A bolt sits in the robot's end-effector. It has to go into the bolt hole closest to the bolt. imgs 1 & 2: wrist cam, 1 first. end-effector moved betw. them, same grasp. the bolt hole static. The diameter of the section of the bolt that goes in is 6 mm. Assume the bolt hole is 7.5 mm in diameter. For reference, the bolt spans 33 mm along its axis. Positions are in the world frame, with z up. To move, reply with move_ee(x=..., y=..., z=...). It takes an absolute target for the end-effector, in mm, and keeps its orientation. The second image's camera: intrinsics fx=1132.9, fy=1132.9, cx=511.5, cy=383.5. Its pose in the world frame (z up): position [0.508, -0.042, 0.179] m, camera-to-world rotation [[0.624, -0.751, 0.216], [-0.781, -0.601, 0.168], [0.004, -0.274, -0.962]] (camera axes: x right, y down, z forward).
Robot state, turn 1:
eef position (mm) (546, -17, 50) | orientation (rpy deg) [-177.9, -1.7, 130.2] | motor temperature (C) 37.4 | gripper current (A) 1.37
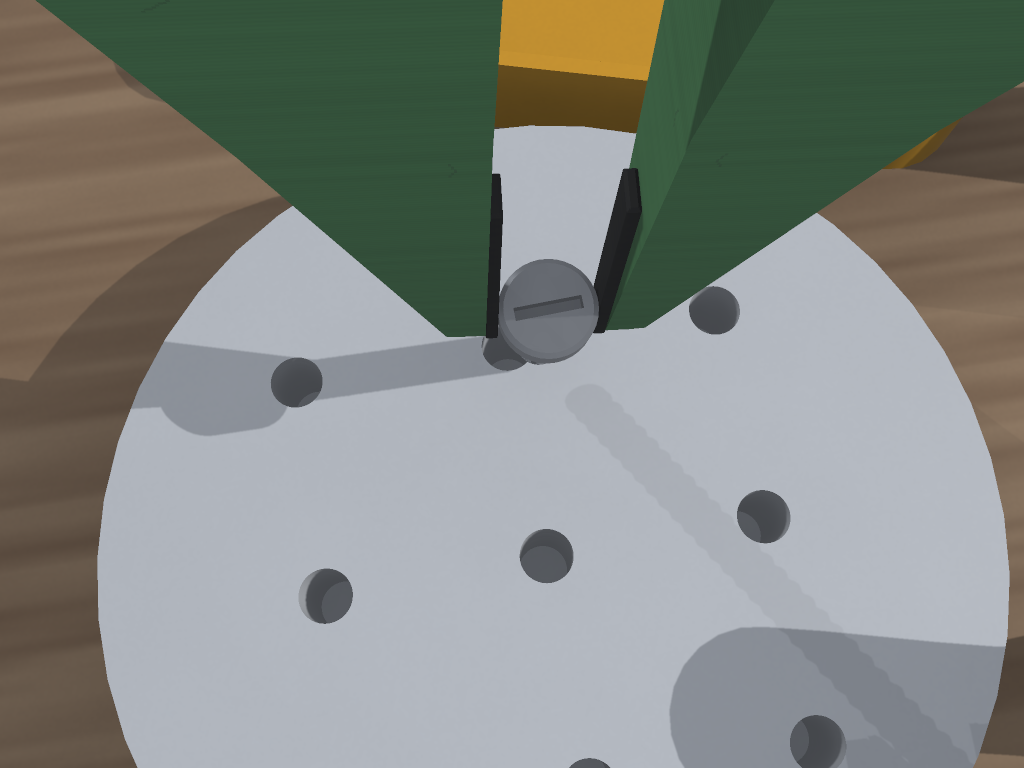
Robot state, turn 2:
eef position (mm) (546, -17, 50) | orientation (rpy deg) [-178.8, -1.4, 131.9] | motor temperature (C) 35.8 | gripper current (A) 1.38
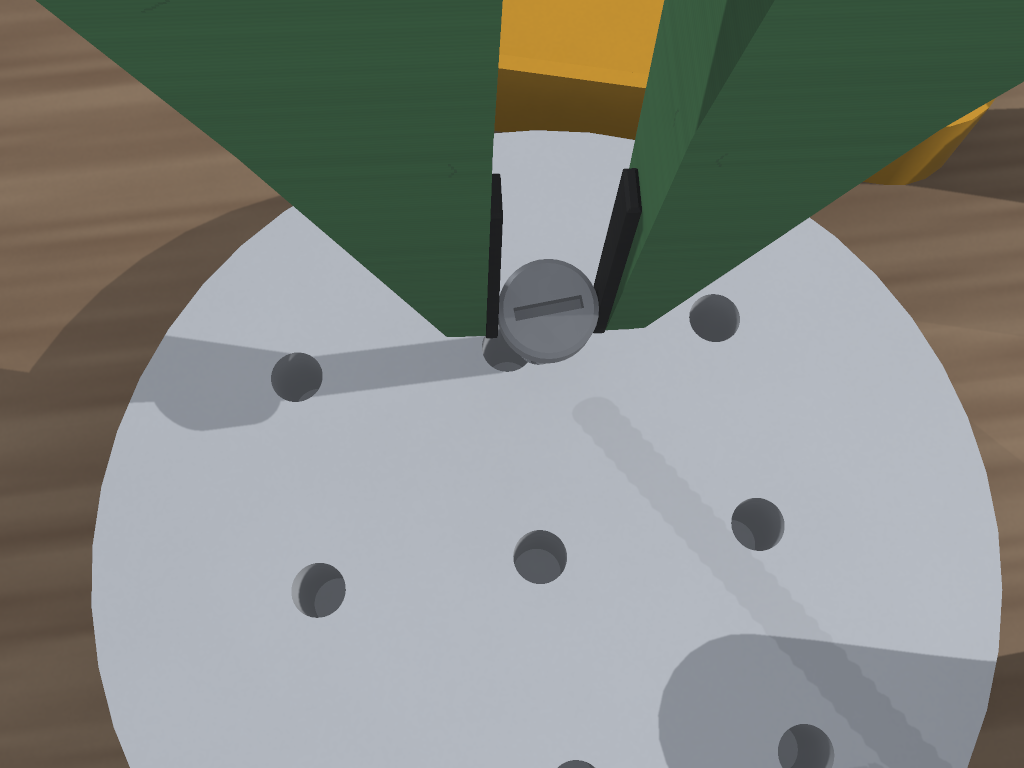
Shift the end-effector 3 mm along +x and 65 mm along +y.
move_ee(x=549, y=48, z=50)
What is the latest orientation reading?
[-178.8, -1.4, 131.9]
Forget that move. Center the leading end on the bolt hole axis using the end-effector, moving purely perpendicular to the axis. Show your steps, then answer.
Now at (546, -17, 50)
Move by (-2, 4, 0)
x: 546 - 2 = 544
y: -17 + 4 = -13
z: 50 + 0 = 50
Answer: move_ee(x=544, y=-13, z=50)
